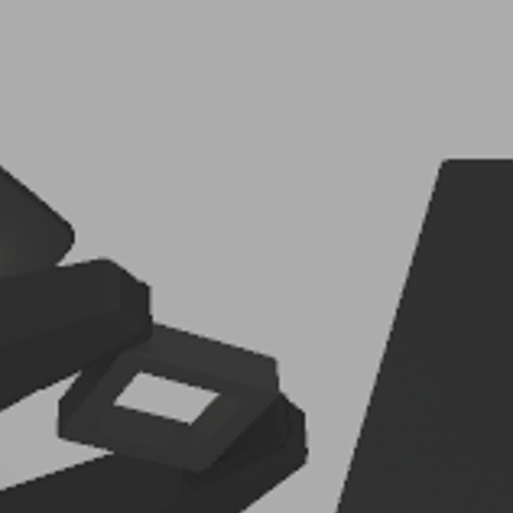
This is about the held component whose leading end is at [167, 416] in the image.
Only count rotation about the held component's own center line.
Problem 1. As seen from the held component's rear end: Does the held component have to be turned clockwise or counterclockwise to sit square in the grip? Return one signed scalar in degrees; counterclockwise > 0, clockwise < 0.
26

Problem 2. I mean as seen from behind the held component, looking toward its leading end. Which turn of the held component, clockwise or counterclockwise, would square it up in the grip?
counterclockwise
